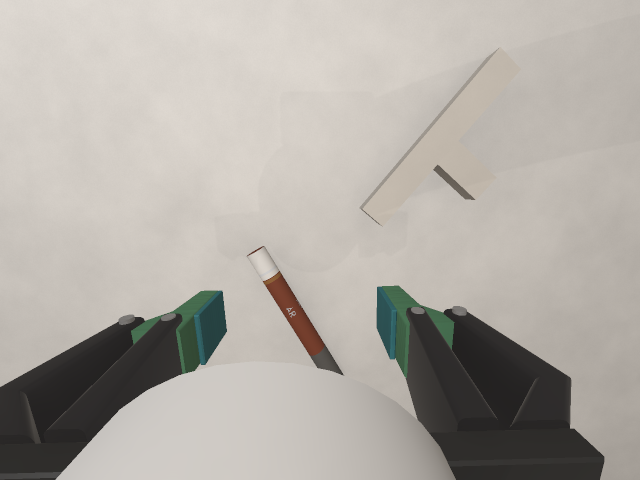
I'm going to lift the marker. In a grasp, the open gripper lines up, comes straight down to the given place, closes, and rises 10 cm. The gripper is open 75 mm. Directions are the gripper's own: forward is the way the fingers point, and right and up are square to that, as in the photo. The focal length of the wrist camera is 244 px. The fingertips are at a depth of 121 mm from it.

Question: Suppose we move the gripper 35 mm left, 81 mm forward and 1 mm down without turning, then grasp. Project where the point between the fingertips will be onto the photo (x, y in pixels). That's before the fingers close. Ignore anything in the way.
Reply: (264, 264)

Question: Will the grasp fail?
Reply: No

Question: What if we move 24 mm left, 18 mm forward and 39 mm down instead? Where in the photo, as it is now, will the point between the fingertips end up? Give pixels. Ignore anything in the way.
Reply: (266, 355)

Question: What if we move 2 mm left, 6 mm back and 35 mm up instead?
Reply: (292, 242)

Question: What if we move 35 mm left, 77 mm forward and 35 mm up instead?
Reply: (260, 221)

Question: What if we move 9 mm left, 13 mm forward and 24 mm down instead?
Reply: (288, 338)

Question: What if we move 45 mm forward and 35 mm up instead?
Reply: (303, 226)

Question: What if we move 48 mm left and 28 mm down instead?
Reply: (211, 362)

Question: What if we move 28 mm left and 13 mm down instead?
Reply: (247, 334)
